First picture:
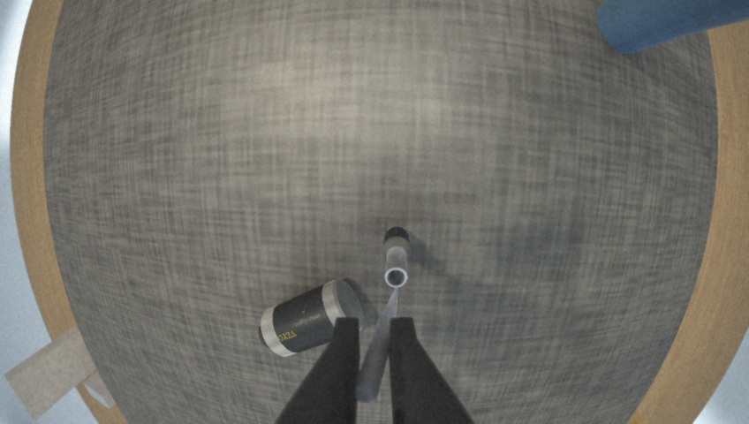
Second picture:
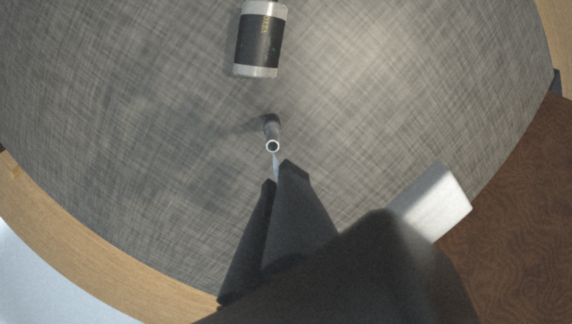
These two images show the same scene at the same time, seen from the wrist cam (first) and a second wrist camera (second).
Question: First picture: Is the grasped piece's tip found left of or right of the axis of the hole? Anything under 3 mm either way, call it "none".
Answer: none
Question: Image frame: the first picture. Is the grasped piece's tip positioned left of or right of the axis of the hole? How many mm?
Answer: Right, 0.6 mm
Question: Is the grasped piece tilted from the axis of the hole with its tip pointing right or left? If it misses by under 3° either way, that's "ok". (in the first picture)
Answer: Right
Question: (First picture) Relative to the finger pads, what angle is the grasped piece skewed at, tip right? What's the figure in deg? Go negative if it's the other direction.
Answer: 11
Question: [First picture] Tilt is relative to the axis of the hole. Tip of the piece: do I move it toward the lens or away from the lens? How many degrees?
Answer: Toward the lens, 2°
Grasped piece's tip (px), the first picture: (397, 287)
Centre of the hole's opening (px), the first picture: (396, 277)
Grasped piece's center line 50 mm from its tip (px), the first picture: (379, 347)
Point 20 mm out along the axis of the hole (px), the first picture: (395, 295)
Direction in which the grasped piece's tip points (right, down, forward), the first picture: [0.18, -0.16, 0.97]
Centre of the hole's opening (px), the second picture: (272, 146)
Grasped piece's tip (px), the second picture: (272, 153)
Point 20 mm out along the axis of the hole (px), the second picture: (273, 156)
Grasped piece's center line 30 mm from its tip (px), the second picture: (277, 169)
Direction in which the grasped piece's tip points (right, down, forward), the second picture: [-0.17, -0.41, 0.90]
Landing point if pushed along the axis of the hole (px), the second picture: (272, 147)
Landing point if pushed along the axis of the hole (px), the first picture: (397, 277)
